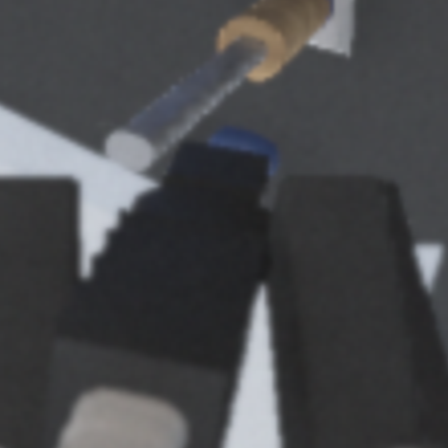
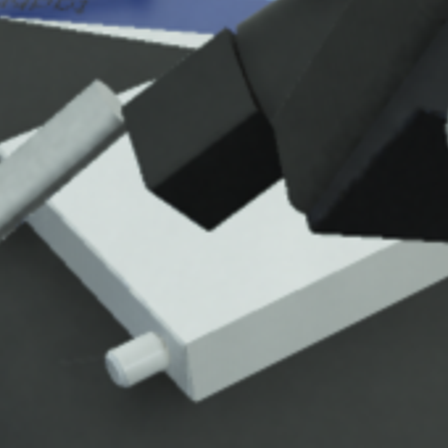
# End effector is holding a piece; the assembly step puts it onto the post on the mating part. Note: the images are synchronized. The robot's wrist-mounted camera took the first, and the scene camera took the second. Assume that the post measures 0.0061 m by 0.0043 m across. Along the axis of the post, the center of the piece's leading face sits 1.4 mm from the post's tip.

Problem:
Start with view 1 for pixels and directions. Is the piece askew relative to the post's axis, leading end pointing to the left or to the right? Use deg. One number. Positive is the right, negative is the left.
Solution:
-7

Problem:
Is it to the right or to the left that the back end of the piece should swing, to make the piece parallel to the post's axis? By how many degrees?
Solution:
Left, 7°

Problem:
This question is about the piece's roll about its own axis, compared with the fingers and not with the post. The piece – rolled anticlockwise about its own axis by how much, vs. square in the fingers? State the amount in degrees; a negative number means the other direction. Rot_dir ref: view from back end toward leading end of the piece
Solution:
-7

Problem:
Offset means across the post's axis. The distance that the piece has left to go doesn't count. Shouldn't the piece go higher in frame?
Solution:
Yes

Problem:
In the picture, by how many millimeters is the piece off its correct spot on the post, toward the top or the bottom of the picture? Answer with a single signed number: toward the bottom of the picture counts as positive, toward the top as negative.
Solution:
+2.3 mm

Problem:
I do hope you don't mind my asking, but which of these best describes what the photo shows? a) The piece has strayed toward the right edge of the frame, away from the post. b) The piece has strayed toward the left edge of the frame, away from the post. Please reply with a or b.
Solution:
a

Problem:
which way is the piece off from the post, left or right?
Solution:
right

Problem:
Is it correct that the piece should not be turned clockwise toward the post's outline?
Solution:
No

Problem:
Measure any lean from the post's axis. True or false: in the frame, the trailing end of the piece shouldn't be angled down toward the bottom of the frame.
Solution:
True
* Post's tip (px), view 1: (129, 151)
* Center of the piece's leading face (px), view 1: (221, 181)
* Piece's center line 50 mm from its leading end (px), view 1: (144, 387)
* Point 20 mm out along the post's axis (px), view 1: (71, 199)
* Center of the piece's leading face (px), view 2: (163, 171)
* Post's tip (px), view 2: (114, 104)
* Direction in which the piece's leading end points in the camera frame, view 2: [-0.80, 0.57, 0.18]
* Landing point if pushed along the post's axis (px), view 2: (151, 181)
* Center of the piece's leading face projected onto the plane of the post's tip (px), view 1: (223, 178)

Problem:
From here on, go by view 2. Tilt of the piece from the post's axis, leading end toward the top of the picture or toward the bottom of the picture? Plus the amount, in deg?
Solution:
Up, 3°

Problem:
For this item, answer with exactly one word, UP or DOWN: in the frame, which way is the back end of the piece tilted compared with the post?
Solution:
DOWN
